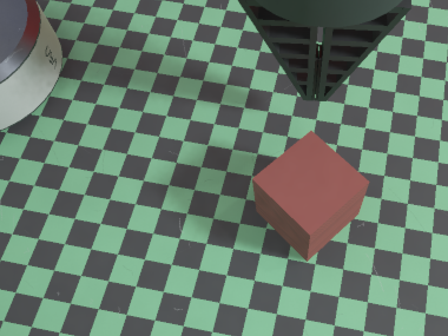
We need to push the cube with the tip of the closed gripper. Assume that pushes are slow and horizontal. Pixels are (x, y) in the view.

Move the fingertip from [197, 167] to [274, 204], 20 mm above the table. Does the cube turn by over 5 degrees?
Yes.
